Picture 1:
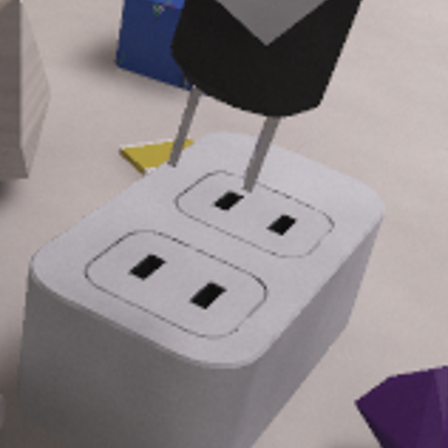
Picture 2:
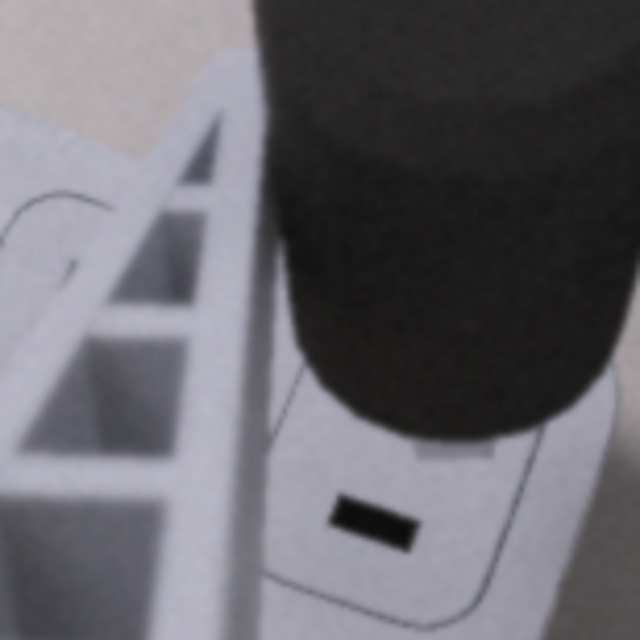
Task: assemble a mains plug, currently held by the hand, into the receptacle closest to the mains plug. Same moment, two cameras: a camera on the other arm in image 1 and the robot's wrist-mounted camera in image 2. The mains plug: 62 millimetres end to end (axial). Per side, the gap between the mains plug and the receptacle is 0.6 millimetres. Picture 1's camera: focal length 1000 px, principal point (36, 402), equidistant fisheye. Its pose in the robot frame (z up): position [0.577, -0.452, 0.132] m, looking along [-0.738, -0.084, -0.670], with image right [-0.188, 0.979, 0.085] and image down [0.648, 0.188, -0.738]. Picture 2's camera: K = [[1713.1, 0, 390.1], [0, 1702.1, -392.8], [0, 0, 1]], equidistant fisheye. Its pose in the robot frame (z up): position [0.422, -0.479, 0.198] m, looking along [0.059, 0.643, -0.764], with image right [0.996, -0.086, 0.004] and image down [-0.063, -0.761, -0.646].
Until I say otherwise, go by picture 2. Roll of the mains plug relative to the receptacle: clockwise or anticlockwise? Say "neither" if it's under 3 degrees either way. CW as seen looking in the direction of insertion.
anticlockwise

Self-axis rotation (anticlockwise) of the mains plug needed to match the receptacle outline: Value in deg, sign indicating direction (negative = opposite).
-22

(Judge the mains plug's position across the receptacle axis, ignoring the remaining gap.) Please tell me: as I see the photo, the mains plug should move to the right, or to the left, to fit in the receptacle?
To the left

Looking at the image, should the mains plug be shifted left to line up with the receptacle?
Yes

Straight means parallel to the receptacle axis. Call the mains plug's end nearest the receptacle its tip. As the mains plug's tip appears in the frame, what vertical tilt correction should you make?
Tip tilted up

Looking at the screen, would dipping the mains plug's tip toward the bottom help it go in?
No

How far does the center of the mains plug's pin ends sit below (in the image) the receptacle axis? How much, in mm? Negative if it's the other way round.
-2.0

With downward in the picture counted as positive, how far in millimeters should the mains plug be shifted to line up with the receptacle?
+2.0 mm
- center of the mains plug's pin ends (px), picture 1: (210, 171)
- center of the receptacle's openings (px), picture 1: (177, 280)
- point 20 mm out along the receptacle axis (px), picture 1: (196, 184)
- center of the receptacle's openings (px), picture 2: (397, 464)
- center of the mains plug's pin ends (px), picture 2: (449, 382)
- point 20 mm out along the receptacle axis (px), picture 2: (399, 419)
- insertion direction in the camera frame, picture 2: [0.00, 0.65, 0.76]
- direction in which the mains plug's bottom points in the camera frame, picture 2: [0.00, 0.74, 0.67]
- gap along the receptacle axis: 25.3 mm
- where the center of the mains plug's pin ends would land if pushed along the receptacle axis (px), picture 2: (440, 444)
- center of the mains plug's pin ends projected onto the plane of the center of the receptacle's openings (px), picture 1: (184, 295)
